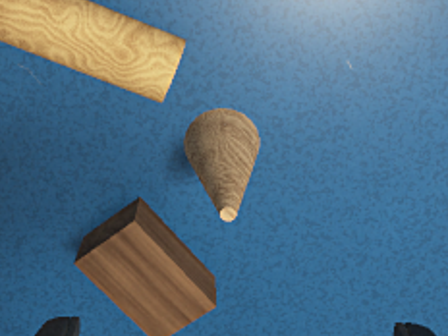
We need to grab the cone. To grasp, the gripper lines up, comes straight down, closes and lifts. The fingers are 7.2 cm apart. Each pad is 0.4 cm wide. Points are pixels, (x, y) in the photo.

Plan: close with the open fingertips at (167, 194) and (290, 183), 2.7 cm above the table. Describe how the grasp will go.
A finger catches its edge, and pushes it aside.
